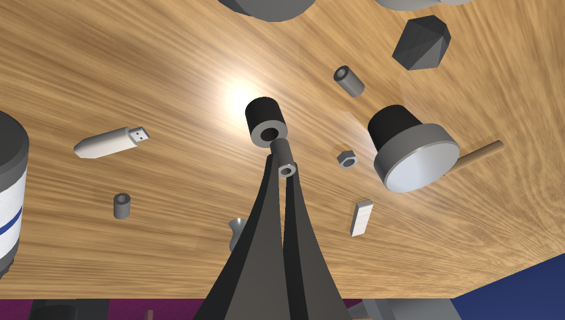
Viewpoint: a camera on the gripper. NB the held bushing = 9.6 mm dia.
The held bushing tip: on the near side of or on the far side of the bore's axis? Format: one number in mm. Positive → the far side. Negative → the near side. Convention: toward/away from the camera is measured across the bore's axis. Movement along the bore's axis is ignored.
-2.2
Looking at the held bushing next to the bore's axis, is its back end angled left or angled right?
Left
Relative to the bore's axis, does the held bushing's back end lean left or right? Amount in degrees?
Left, 3°
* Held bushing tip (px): [279, 144]
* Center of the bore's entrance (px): [269, 134]
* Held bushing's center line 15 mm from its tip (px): [285, 168]
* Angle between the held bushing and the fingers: 18°
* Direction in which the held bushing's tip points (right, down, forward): [-0.19, -0.75, 0.63]
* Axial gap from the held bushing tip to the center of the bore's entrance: 10.9 mm
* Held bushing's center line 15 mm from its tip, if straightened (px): [286, 167]
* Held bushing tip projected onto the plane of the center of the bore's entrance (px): [274, 130]
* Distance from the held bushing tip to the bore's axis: 3.8 mm
